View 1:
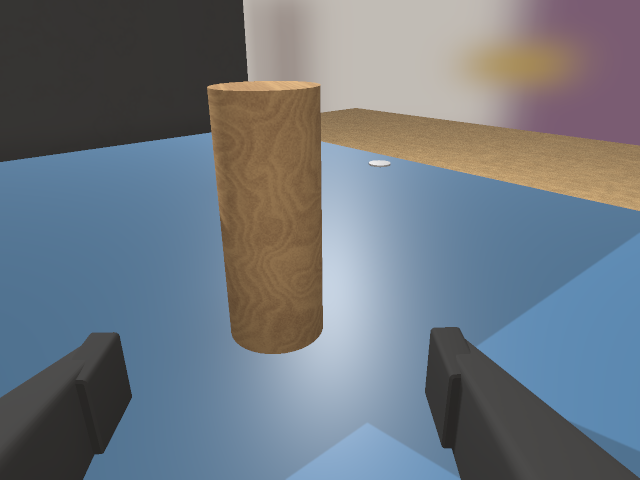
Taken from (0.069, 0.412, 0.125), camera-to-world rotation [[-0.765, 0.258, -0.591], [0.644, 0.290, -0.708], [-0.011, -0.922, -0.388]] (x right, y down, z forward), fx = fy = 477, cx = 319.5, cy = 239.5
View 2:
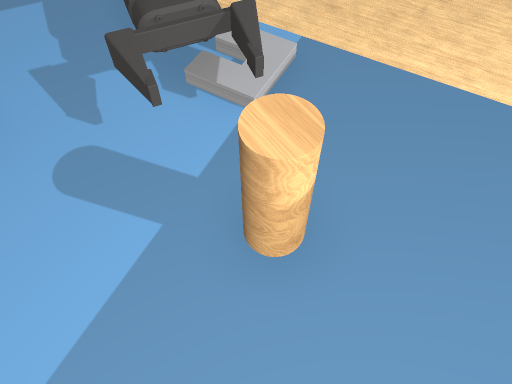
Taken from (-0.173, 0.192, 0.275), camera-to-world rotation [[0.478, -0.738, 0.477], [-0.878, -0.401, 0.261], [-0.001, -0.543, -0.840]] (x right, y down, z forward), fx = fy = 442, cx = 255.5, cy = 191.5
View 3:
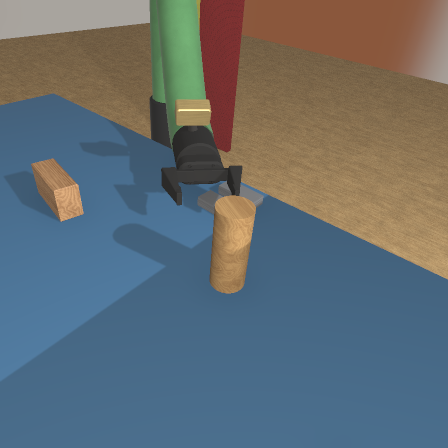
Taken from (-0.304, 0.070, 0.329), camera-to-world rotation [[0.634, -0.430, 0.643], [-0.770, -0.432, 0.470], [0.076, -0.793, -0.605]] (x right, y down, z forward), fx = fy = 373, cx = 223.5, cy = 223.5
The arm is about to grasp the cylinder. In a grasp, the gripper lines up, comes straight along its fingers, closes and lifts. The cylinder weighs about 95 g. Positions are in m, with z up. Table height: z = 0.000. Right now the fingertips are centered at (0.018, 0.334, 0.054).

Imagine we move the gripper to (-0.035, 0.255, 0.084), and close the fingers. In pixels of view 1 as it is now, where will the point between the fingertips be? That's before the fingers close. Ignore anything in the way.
(267, 152)

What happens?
It's held firmly, and lifts cleanly.

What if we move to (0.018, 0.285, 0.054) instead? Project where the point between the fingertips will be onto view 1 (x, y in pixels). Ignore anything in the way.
(185, 288)

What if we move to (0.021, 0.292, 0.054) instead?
(185, 299)
